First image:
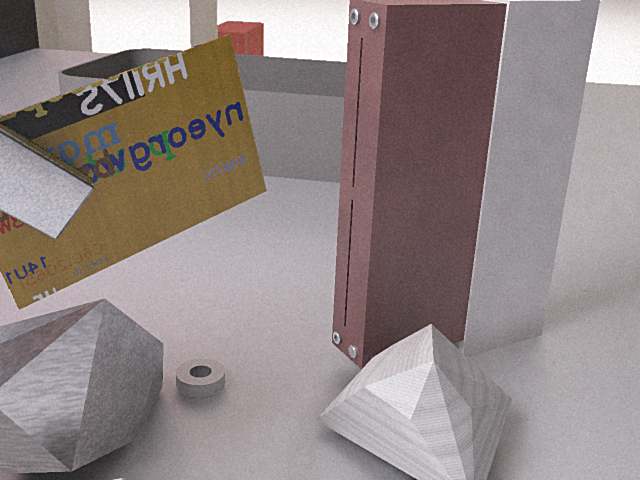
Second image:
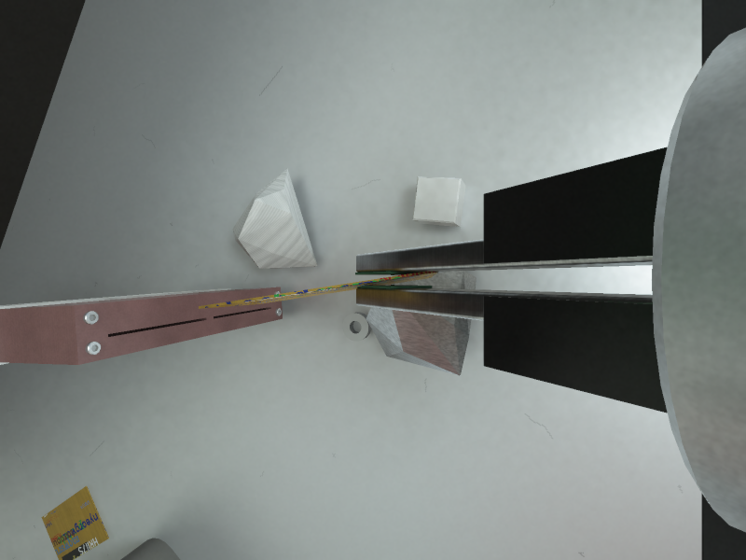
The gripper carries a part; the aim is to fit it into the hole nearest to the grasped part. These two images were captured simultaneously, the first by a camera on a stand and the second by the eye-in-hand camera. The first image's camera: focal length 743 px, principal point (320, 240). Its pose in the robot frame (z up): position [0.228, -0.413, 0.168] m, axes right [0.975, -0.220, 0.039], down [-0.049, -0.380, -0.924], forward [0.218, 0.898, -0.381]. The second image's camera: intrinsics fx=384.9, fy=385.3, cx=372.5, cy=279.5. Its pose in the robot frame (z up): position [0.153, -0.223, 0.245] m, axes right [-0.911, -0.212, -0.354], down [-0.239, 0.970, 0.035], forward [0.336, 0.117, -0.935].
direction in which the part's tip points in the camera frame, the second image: [-0.98, 0.15, 0.10]
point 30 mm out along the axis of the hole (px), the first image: (283, 122)
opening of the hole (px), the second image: (164, 326)
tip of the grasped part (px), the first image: (249, 116)
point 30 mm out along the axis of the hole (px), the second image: (212, 325)
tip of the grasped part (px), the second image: (233, 305)

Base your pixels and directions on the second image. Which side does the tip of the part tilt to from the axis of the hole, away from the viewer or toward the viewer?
toward
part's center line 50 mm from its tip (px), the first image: (104, 178)

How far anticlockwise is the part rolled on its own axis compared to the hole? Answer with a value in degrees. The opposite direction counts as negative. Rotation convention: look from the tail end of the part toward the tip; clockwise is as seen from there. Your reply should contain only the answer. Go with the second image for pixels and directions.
-2
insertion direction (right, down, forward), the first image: [0.87, -0.16, 0.47]

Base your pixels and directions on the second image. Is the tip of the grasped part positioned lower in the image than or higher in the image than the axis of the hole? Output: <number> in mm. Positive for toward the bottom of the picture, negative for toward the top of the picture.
-8.5

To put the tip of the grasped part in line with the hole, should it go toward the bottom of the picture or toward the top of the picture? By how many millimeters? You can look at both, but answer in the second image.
down, 8.5 mm
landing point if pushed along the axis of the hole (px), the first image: (372, 106)
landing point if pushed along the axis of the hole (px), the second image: (153, 308)

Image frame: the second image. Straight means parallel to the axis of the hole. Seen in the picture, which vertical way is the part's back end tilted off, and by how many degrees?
Up, 6°
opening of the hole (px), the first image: (357, 115)

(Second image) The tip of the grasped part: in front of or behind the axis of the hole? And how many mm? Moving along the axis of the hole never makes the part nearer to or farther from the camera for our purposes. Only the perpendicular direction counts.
in front, 6.1 mm

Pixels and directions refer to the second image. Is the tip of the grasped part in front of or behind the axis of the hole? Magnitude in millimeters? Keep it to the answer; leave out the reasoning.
in front, 6.1 mm
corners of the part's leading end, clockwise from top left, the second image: (200, 306), (257, 302), (257, 304), (200, 308)
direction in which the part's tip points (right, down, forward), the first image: [0.80, -0.43, 0.42]
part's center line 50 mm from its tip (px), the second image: (347, 287)

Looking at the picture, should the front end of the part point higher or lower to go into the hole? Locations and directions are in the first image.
lower
